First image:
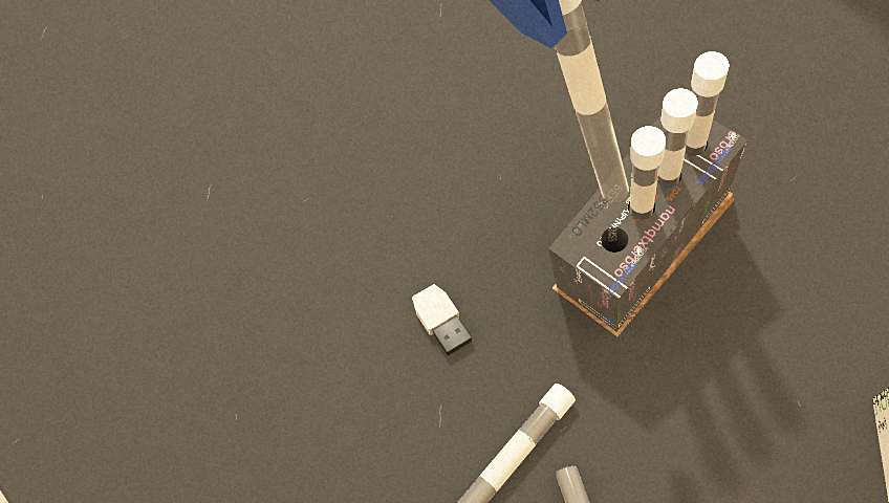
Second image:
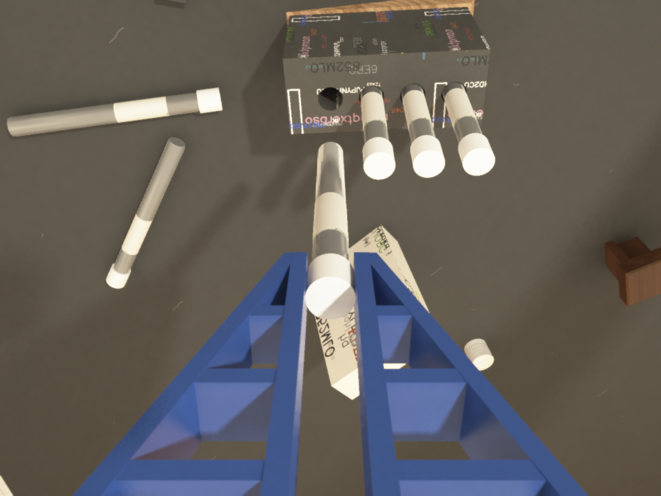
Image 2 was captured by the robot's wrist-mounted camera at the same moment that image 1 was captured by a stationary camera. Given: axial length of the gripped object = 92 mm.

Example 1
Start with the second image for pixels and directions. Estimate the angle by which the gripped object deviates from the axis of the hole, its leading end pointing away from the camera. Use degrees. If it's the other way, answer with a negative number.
12
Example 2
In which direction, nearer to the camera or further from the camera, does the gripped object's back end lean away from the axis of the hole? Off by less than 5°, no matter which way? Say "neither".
nearer
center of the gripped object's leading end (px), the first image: [615, 192]
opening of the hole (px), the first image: [614, 239]
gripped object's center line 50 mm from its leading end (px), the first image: [586, 90]
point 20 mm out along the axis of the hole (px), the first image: [615, 218]
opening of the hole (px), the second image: [330, 99]
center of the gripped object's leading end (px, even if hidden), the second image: [330, 153]
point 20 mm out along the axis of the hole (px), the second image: [330, 123]
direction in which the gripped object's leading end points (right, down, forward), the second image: [0.00, -0.46, 0.89]
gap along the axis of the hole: 41.7 mm
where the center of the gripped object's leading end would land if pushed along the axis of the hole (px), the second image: [330, 98]
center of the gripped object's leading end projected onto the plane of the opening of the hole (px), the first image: [614, 239]
